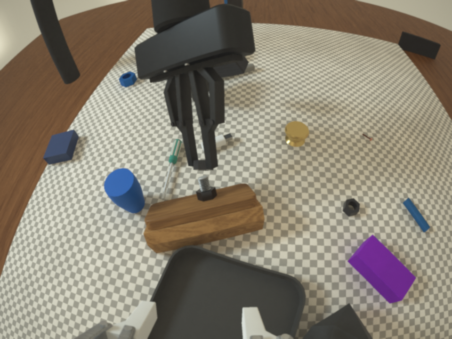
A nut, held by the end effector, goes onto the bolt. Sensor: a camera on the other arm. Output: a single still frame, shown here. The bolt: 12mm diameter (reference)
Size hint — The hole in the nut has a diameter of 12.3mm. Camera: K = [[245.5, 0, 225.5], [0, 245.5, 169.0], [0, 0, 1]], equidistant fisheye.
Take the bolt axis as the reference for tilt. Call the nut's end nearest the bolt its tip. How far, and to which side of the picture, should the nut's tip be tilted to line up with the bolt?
14° to the right

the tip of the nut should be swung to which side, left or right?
right

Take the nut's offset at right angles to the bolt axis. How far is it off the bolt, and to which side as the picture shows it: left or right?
2.4 mm to the right

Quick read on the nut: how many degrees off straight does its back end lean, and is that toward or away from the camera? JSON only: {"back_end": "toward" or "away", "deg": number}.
{"back_end": "away", "deg": 17}

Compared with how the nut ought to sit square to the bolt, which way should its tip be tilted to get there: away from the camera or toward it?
Away from the camera
